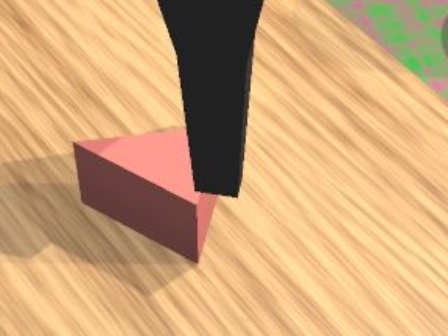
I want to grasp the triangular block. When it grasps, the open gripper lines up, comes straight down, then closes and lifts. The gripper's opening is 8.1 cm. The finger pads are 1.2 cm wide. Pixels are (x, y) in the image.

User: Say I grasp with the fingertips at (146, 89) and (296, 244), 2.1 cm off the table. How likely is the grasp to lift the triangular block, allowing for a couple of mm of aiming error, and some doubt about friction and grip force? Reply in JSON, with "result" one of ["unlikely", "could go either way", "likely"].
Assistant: {"result": "could go either way"}
